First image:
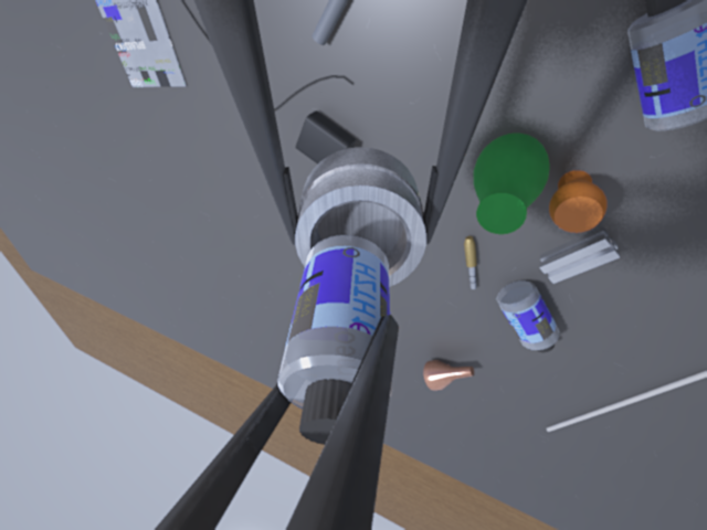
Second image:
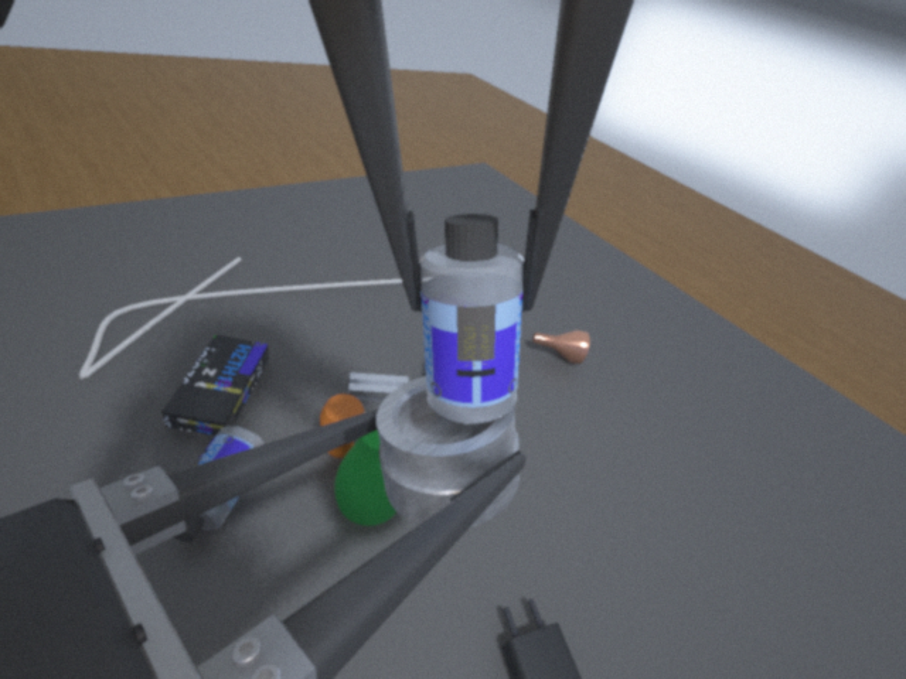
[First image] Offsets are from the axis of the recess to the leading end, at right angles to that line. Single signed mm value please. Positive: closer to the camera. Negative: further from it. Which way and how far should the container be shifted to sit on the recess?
10.3
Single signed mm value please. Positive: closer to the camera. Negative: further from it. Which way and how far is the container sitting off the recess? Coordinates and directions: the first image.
-10.3
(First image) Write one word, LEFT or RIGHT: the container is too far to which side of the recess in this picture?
LEFT
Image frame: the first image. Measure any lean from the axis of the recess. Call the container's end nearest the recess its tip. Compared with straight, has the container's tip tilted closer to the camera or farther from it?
Closer to the camera.
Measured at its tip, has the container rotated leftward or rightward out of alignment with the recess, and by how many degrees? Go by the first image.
Rightward, 2°
